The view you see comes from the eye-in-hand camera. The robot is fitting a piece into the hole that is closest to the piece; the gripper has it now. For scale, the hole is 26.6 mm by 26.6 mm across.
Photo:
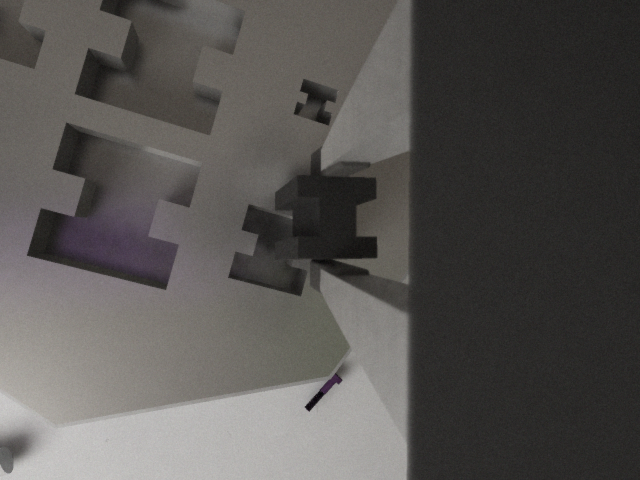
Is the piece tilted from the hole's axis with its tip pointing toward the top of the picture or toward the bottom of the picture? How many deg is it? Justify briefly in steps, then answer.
Tip at (307, 226)
30 mm back along its center line: (331, 219)
If it were straight, that would be at (325, 226)
The difference has a component of 7.2 px toward the top of the picture
At about 3.4 px/mm, that's 7.2 / 3.4 = 2.1 mm
Its back end leans asin(2.1 / 30) = 4° that way, so its tip points toward the bottom of the picture
Answer: Down, 4°
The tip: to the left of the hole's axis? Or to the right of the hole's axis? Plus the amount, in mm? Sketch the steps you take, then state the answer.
Tip at (307, 226), hole at (275, 250)
Gap along the axis ≈ 2.7 mm
Pushed straight in, it lands at (306, 226)
Its miss has a component of 31.4 px right
Scale that way ≈ 2.8 px/mm
Offset = 31.4 / 2.8 = 11.2 mm
Answer: Right, 11.2 mm
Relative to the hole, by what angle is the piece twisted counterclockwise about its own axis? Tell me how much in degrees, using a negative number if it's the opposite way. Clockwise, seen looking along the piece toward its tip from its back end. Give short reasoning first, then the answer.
Across its tip, its midline runs from (307, 193) to (308, 259)
Matched to the hole, that would run from (316, 194) to (299, 258)
So it's rolled about 15° counterclockwise
Answer: 15
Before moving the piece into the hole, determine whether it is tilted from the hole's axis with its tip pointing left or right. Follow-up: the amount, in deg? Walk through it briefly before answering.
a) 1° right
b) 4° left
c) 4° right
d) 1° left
Tip at (307, 226)
30 mm back along its center line: (331, 219)
If it were straight, that would be at (325, 226)
The difference has a component of 6.3 px right
At about 3.32 px/mm, that's 6.3 / 3.32 = 1.9 mm
Its back end leans asin(1.9 / 30) = 4° that way, so its tip points left
Answer: b
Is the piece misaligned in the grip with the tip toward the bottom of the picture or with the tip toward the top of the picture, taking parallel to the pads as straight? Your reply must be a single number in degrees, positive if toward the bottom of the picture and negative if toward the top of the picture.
4
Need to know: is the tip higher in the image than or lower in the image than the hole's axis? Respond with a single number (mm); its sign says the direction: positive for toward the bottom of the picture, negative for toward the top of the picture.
-8.5
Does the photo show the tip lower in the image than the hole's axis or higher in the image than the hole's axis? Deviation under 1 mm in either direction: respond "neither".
Higher
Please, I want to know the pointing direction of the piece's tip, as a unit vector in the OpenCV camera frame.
[-0.25, 0.06, 0.97]
